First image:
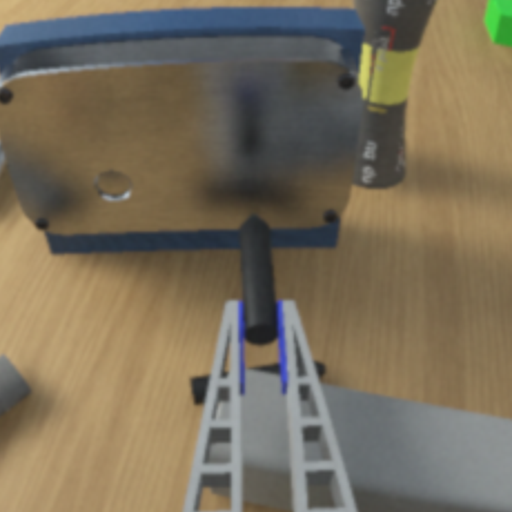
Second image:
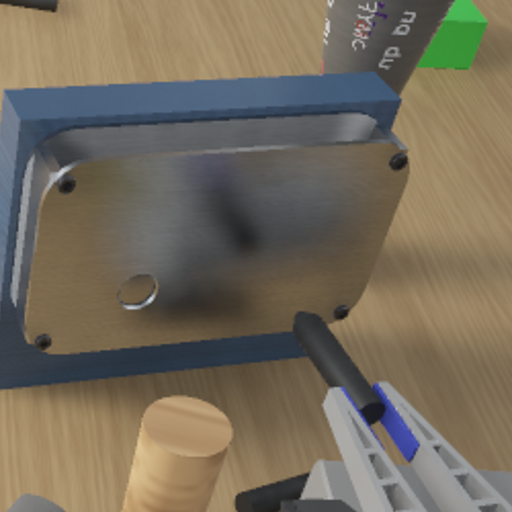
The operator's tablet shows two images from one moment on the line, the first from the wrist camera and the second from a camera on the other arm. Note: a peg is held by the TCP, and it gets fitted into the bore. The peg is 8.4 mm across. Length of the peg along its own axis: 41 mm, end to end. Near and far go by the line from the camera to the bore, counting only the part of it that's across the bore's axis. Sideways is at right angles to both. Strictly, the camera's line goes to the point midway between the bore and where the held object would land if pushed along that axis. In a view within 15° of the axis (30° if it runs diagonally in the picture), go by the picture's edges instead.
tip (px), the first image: [253, 217]
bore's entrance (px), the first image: [113, 185]
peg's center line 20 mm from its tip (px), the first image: [257, 270]
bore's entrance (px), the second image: [138, 292]
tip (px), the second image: [299, 315]
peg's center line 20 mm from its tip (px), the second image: [332, 361]
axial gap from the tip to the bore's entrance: 15 mm
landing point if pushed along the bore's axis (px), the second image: [275, 281]
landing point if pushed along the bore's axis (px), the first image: [251, 183]

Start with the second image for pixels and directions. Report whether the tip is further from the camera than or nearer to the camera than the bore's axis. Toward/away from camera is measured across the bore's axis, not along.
further

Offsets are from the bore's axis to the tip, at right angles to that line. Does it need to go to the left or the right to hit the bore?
left

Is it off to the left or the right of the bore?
right

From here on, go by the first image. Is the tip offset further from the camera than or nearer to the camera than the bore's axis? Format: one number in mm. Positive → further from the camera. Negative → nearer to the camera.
-5

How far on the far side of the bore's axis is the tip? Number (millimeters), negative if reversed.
-5

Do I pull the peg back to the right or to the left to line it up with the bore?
left

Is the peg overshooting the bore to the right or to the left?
right
